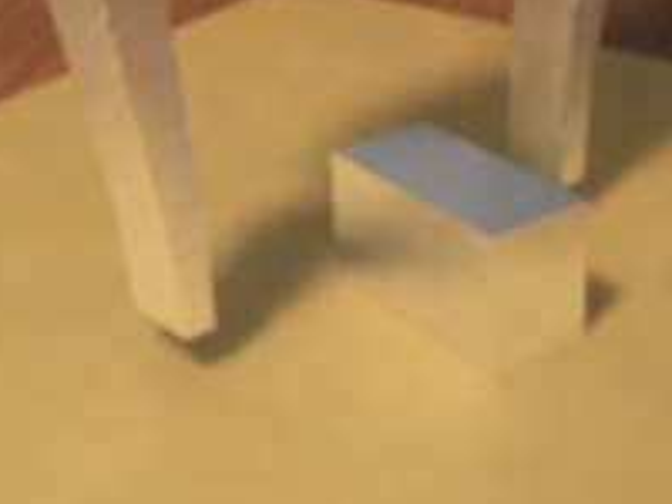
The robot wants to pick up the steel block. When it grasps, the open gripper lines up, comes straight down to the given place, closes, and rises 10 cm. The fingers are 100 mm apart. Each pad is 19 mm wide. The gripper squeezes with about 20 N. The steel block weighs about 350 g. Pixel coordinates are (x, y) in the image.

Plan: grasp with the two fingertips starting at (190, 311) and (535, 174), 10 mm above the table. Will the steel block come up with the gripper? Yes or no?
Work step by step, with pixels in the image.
Way in: clear.
The fingers overlap it by 22 mm from their tips.
Width at the pads: 26 mm
Once gripped, the pads press on it head-on.
Weight: about 350 g
Center of mass: (456, 242), 23 mm horizontally from the middle of where it's gripped
The pads can hold that.
Answer: Yes
